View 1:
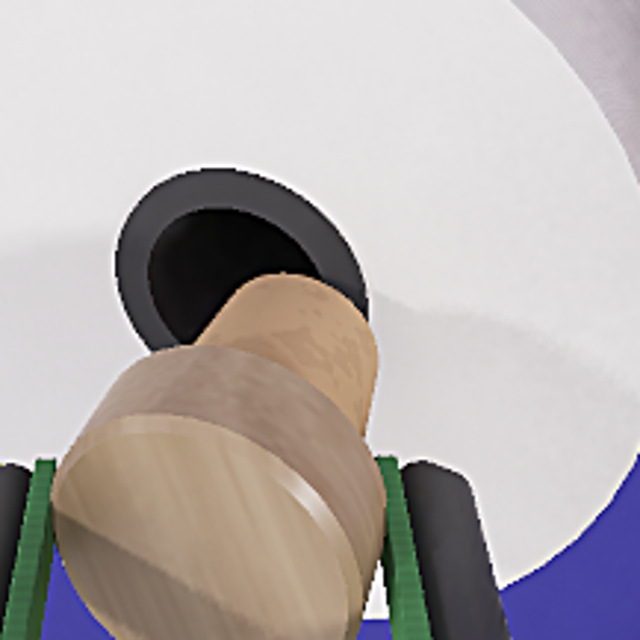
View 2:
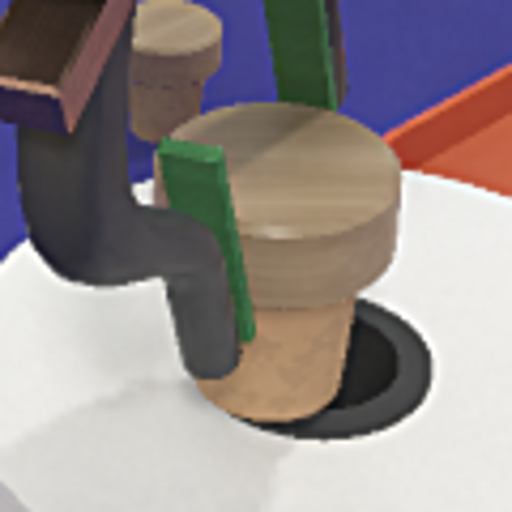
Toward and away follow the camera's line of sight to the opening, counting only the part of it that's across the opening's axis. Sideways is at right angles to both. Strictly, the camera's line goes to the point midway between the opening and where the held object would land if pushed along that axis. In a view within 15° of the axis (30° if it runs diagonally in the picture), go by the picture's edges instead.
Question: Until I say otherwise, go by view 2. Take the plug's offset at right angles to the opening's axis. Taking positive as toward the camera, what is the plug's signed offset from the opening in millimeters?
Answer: +6.5 mm
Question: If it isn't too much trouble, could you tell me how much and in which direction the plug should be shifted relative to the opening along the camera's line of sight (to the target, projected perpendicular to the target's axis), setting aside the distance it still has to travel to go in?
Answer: 6.5 mm away from the camera
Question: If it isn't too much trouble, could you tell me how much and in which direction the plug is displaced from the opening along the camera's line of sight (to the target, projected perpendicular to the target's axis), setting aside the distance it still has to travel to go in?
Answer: 6.5 mm toward the camera
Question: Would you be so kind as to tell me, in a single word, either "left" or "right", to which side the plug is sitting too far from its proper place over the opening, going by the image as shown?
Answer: left
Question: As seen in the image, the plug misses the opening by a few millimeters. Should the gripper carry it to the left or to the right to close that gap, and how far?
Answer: To the right, 5.6 mm
